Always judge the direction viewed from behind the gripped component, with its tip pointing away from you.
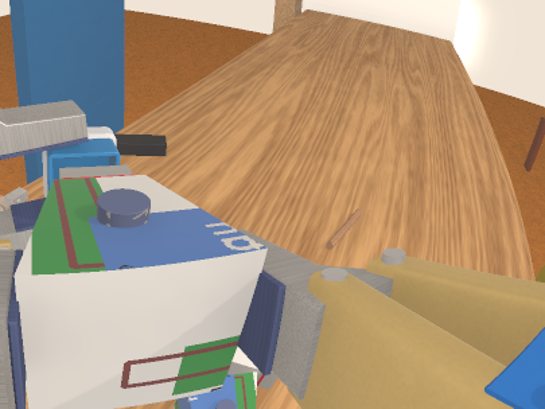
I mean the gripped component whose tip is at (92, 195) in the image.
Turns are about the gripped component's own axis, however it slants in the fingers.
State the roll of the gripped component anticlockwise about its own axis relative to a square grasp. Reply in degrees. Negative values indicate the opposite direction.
0.0
